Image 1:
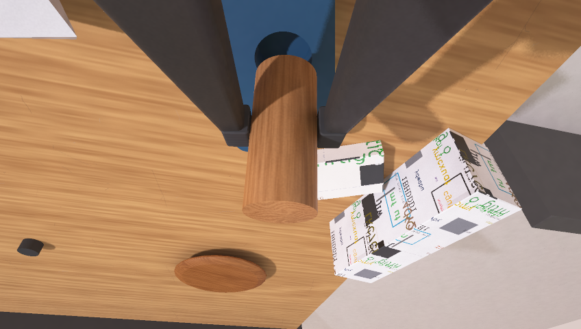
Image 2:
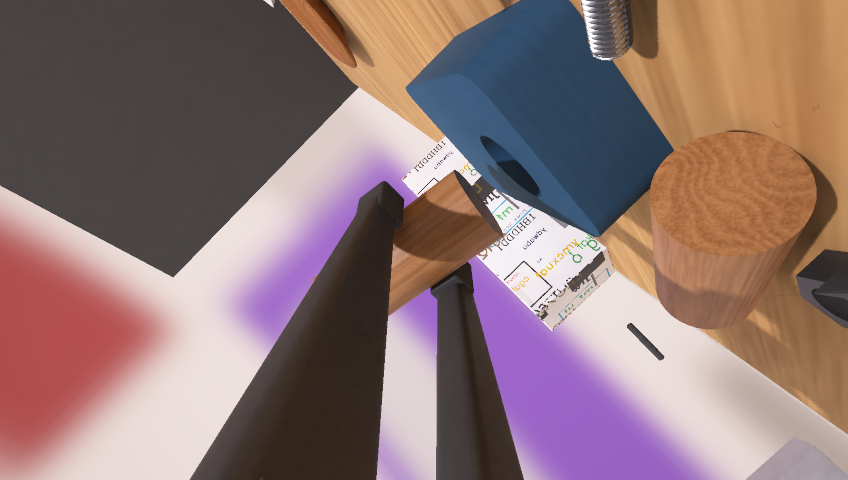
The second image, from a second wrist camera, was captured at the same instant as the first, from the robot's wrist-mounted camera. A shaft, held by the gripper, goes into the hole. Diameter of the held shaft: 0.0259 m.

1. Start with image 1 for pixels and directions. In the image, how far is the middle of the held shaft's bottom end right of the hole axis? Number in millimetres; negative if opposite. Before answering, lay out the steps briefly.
Tip at (286, 77), hole at (283, 59)
Gap along the axis ≈ 14.7 mm
Pushed straight in, it lands at (286, 58)
Its miss has a component of 2.9 px right
Scale that way ≈ 2.19 px/mm
Offset = 2.9 / 2.19 = 1.3 mm
Final answer: 1.3

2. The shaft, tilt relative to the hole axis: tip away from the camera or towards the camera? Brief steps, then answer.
If it were straight, the shaft would be seen about 34° from end-on
It's seen about 49° from end-on
Its back end leans 49 - 34 = 15° away from the camera, so its tip points towards the camera
Final answer: towards

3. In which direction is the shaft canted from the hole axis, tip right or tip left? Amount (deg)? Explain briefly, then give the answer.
Tip at (286, 77)
50 mm back along its center line: (281, 186)
If it were straight, that would be at (286, 167)
The difference has a component of 4.7 px left
At about 2.94 px/mm, that's 4.7 / 2.94 = 1.6 mm
Its back end leans asin(1.6 / 50) = 2° that way, so its tip points right
Final answer: right, 2°

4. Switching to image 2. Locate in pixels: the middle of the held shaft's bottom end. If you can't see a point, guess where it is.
(479, 203)

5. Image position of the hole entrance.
(510, 166)

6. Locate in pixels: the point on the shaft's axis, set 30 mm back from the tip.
(405, 256)

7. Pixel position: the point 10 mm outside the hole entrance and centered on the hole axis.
(486, 189)

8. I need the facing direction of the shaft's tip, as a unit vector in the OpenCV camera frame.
[0.78, -0.57, -0.27]

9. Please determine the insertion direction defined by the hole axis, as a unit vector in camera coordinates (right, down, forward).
[0.71, -0.70, -0.06]

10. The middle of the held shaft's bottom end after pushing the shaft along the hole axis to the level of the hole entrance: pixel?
(512, 169)

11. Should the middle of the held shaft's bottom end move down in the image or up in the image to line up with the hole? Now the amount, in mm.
up, 1.3 mm

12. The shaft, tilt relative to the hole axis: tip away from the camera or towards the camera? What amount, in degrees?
towards, 12°
